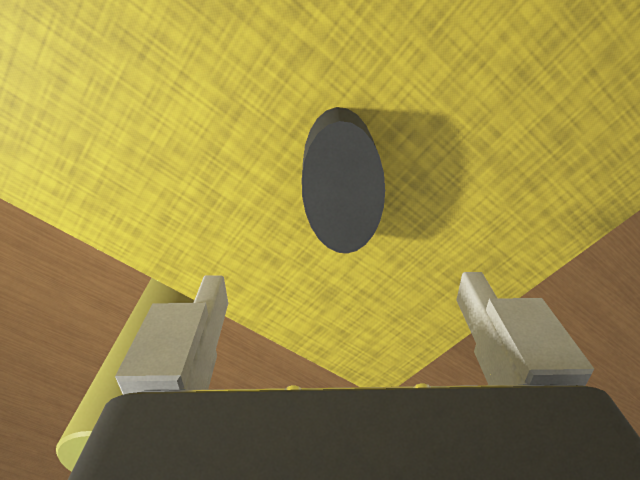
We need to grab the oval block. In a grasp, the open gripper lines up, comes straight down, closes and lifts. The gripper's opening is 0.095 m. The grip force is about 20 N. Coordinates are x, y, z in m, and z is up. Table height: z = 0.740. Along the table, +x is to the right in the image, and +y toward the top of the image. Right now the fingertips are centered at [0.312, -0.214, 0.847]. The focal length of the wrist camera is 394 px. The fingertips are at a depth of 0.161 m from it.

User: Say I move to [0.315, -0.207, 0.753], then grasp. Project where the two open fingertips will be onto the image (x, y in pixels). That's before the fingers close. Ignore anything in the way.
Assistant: [260, 180] and [418, 178]

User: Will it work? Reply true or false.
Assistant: true

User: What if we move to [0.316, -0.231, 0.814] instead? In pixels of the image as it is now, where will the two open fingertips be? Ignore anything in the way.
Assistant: [253, 275] and [441, 272]

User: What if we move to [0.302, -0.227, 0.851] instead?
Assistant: [205, 320] and [432, 317]

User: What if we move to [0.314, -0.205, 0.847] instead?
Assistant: [228, 272] and [468, 269]

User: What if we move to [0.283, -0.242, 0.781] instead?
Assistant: [204, 255] and [366, 253]

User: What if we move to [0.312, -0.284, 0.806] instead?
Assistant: [254, 337] and [415, 335]

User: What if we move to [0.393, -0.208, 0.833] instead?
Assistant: [420, 257] and [639, 254]

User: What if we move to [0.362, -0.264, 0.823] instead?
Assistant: [342, 333] and [521, 330]

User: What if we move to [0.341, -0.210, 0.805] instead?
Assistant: [300, 228] and [493, 225]
